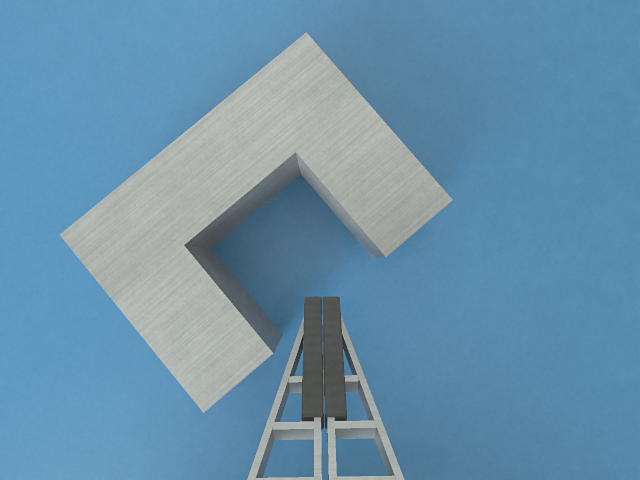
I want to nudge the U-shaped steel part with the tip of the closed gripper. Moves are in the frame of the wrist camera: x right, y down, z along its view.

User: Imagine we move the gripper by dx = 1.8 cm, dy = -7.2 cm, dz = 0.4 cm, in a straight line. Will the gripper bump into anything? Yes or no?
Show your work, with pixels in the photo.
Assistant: Path of the gripper's tip: (322, 304) to (379, 65)
Height above the table: 1.9 cm to 1.9 cm
After 2.2 cm, a finger hits the U-shaped steel part at (355, 223).
Answer: Yes

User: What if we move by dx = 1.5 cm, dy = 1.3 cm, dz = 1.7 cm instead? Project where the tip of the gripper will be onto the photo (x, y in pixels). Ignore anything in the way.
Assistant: (364, 335)
